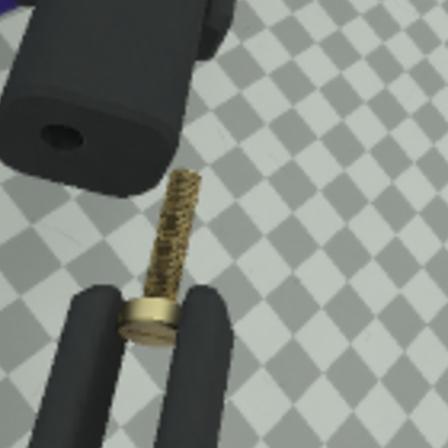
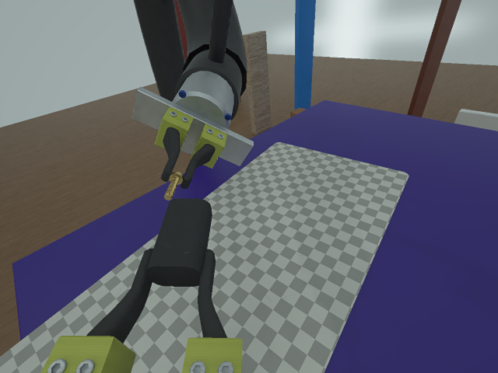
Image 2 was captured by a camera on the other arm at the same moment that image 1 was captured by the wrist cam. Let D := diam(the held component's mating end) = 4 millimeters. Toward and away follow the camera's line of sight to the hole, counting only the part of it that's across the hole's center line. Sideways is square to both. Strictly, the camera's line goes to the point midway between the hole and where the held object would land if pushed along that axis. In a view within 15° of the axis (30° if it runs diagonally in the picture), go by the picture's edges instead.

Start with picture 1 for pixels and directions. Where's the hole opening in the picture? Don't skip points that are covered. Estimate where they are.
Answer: (60, 140)
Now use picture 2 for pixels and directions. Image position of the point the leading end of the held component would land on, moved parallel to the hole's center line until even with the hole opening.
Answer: (166, 202)
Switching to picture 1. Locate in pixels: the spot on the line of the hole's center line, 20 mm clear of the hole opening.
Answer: (16, 287)
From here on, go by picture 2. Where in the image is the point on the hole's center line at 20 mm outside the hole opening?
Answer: (202, 182)
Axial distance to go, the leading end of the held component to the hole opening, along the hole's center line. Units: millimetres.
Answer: 3 mm
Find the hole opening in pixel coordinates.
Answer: (196, 208)
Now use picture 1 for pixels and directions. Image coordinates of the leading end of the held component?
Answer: (185, 176)
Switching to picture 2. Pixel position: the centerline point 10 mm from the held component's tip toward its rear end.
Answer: (172, 186)
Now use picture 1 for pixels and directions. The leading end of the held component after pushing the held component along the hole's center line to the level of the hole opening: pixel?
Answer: (189, 154)
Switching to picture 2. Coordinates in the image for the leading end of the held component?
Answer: (167, 197)
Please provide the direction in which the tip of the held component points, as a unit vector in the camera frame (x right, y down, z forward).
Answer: [-0.01, 0.59, -0.81]
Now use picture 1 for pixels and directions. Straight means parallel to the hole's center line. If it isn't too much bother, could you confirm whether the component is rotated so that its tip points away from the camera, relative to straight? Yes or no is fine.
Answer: No
